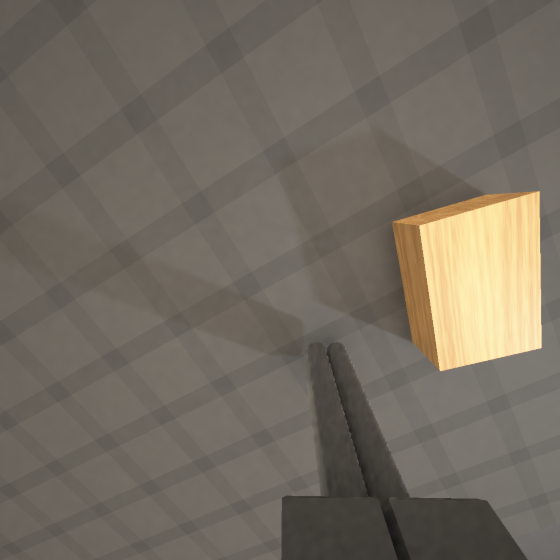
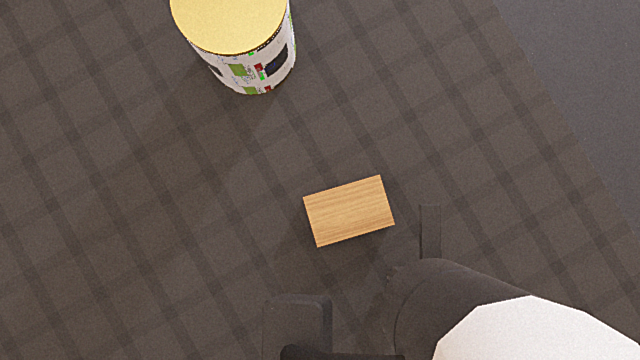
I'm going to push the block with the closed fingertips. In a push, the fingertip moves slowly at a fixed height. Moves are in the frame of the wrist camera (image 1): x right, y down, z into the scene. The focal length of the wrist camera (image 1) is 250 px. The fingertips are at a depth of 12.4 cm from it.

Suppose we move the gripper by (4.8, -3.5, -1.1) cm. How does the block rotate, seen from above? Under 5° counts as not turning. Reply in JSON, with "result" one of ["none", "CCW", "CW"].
{"result": "none"}

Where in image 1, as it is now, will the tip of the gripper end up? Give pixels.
(435, 294)
